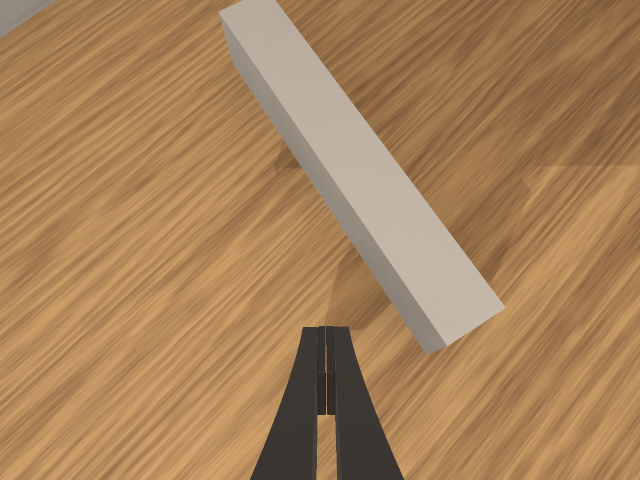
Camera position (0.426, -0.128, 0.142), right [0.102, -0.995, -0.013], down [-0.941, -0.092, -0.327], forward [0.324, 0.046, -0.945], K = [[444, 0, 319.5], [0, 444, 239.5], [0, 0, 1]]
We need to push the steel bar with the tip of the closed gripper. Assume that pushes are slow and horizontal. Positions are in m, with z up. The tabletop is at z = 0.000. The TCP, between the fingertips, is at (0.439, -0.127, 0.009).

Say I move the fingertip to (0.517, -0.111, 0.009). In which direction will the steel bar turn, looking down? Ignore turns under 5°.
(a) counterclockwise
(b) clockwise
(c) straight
b

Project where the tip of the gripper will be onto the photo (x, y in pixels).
(302, 114)

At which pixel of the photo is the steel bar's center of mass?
(342, 161)

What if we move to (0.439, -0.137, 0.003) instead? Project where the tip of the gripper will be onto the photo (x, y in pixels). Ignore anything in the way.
(360, 349)

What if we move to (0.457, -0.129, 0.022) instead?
(340, 275)

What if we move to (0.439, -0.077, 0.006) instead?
(163, 328)
